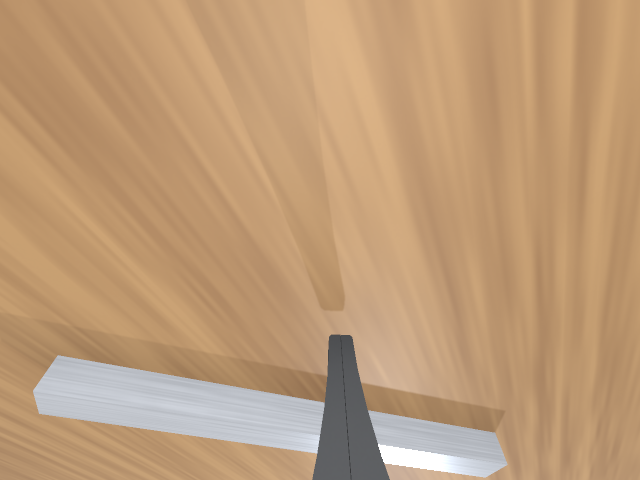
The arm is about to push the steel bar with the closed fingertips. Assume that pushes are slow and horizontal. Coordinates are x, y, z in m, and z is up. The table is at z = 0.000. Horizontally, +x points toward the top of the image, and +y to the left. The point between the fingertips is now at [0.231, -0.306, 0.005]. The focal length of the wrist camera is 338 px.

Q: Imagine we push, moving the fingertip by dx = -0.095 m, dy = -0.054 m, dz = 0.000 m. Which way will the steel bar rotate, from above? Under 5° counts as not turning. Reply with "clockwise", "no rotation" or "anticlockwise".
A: clockwise

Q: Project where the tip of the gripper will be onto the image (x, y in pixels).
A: [439, 454]

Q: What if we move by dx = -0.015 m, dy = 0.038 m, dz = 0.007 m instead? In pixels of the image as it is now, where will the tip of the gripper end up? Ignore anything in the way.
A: [231, 383]

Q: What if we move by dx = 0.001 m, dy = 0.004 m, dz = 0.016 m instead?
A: [328, 379]
